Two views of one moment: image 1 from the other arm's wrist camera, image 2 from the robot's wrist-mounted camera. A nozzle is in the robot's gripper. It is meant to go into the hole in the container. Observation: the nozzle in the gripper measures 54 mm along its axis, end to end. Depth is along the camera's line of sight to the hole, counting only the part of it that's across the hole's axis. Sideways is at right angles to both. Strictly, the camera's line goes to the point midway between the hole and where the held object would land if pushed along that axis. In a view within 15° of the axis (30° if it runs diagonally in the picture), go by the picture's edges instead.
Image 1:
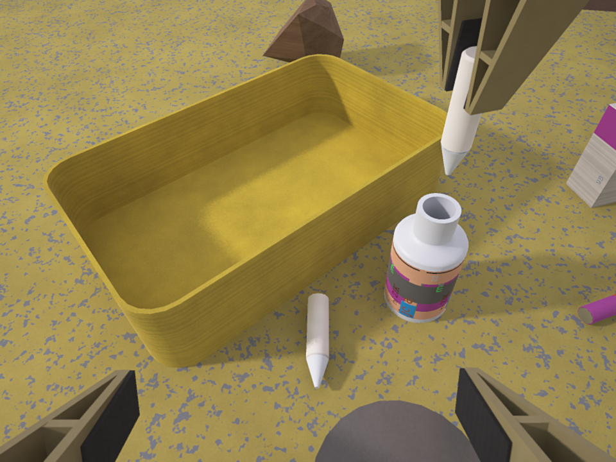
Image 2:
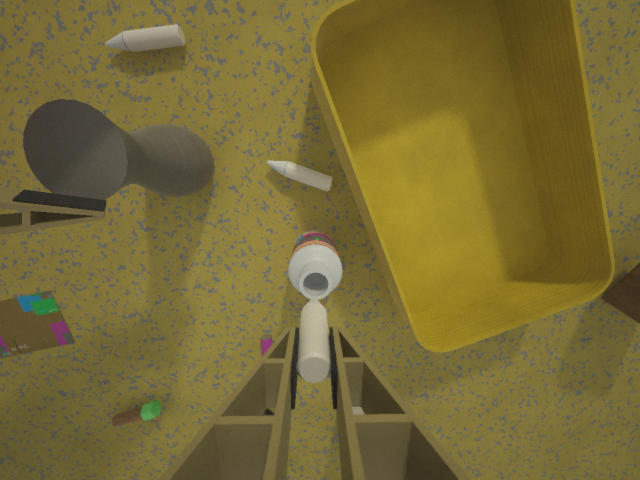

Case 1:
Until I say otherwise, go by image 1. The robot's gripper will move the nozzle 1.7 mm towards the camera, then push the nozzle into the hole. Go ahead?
No. That move goes the wrong way. Shift the nozzle 1.7 mm away from the camera. Then guide it straight in.
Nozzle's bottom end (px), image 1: [448, 173]
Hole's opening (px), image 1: [439, 207]
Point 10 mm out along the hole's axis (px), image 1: [443, 192]
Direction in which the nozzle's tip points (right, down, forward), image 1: [0.03, 0.67, 0.74]
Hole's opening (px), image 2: [315, 284]
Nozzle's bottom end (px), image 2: [313, 299]
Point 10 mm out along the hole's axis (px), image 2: [315, 291]
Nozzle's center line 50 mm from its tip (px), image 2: [314, 362]
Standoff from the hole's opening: 22.5 mm
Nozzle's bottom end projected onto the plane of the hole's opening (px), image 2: [313, 282]
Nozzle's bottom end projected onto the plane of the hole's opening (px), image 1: [438, 209]
